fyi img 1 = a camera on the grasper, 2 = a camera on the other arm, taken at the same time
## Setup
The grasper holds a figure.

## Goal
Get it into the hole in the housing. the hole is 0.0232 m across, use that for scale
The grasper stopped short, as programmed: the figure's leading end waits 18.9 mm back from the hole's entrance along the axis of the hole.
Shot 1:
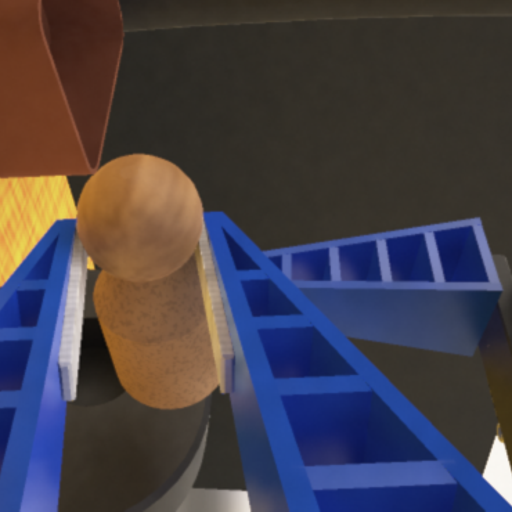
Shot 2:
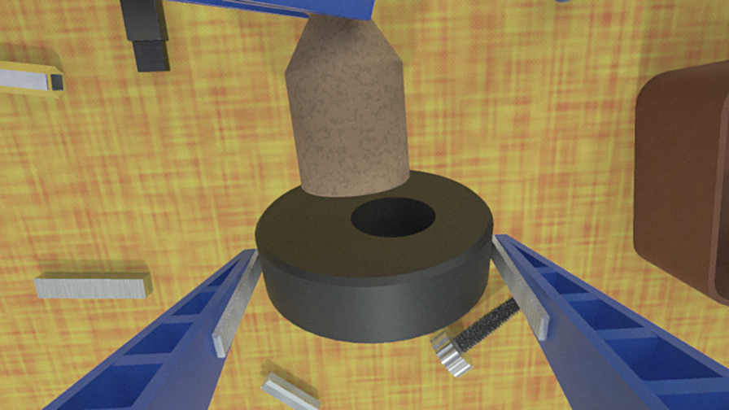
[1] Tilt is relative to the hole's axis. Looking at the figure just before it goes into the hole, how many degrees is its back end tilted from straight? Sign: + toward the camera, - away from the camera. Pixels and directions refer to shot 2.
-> -9°
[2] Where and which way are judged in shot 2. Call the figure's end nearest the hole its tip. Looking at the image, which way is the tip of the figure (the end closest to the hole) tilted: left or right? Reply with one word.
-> right
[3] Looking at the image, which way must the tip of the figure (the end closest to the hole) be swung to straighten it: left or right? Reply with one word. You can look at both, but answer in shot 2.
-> left
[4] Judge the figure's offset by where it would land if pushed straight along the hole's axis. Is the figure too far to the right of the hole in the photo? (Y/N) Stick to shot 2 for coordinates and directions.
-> N
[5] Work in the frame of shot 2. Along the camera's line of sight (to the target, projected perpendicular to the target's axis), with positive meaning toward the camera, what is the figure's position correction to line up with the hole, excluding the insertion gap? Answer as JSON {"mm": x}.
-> {"mm": -19.5}
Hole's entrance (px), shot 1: (89,359)
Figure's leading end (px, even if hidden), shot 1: (171,357)
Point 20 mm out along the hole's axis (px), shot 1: (84,306)
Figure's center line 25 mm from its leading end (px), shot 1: (153,278)
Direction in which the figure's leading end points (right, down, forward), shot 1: [0.16, 0.74, 0.66]
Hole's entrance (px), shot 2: (392,215)
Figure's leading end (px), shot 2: (355,181)
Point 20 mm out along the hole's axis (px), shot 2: (389,144)
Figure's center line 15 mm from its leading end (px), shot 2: (347,107)
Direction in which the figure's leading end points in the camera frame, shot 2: [0.10, 0.95, 0.30]
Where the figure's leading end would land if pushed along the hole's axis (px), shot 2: (362,257)
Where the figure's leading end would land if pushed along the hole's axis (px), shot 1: (168,405)
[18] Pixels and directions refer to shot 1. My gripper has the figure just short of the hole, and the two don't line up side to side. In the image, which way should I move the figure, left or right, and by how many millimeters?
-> Left, 17.5 mm
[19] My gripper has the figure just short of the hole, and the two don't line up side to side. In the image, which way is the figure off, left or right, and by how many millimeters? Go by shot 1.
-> Right, 17.5 mm
